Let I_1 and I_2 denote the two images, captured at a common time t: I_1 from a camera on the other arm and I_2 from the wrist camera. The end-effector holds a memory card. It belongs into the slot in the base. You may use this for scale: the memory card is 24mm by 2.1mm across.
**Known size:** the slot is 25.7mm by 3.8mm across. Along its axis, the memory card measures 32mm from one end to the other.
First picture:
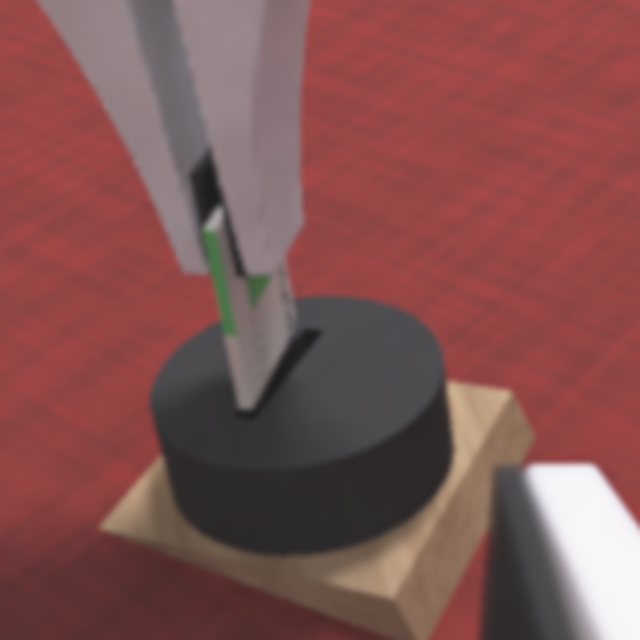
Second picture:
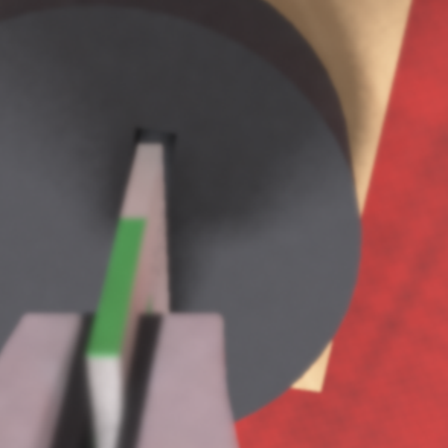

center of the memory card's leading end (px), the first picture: (269, 365)
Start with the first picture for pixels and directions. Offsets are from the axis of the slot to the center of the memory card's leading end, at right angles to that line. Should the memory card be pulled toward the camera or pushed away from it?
pulled
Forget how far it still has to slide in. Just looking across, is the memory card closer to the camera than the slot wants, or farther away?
farther away
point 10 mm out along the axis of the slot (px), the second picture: (127, 309)
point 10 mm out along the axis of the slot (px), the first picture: (270, 320)
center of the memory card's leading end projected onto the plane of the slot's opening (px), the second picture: (156, 252)
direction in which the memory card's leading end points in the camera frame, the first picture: [0.17, 0.86, 0.47]
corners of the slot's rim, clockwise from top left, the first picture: (304, 327), (324, 330), (253, 420), (232, 416)
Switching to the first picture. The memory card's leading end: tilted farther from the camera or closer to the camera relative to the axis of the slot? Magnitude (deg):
0 degrees
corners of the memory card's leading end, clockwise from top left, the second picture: (138, 143), (162, 143), (171, 362), (150, 362)
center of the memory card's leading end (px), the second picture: (155, 258)
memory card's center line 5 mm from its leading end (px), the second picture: (150, 286)
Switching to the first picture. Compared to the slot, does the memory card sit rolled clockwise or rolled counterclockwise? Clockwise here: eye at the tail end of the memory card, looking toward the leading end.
counterclockwise
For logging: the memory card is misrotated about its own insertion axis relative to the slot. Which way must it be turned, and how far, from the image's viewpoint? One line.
clockwise 10 degrees
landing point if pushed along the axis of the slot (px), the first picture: (271, 370)
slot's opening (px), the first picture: (280, 371)
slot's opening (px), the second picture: (139, 250)
